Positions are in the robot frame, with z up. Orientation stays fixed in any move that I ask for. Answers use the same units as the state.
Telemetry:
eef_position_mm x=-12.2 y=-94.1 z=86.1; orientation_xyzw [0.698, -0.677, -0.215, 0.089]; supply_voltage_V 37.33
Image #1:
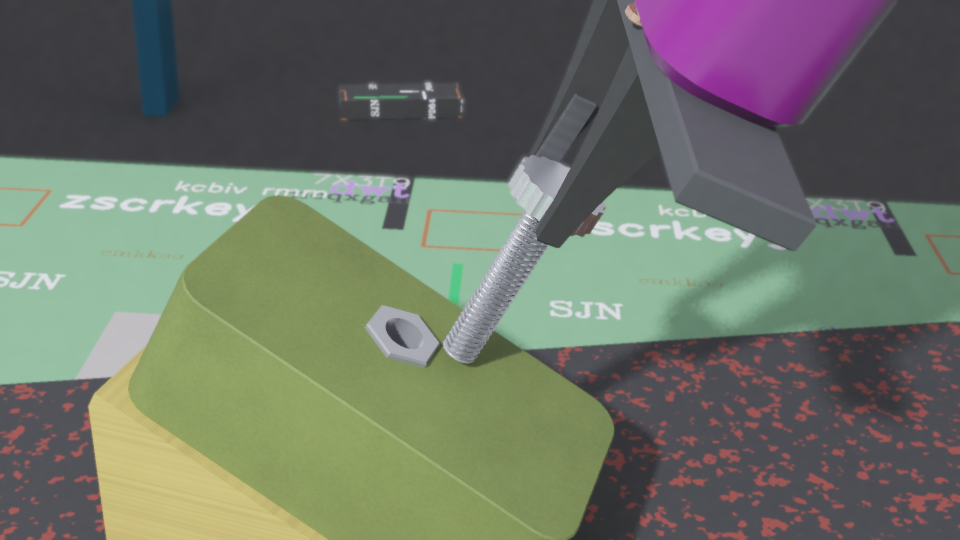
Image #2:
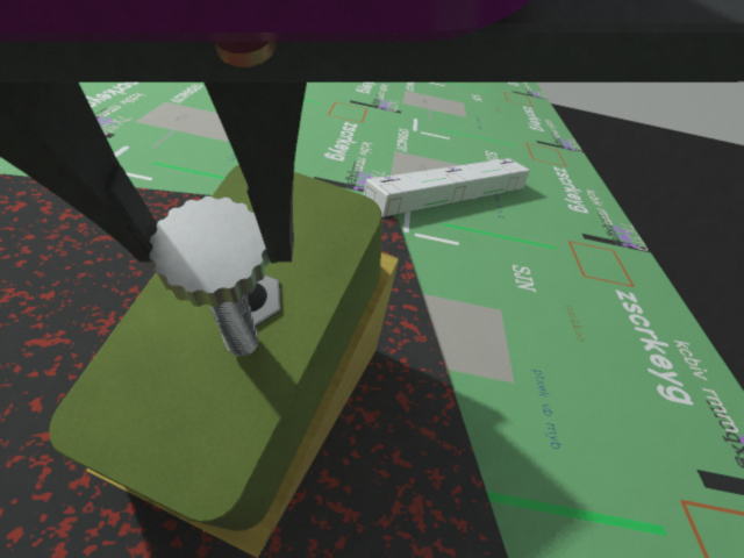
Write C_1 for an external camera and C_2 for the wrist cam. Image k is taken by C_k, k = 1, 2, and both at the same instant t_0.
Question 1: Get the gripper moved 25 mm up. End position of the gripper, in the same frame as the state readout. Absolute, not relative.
x=-12.2 y=-94.1 z=111.1
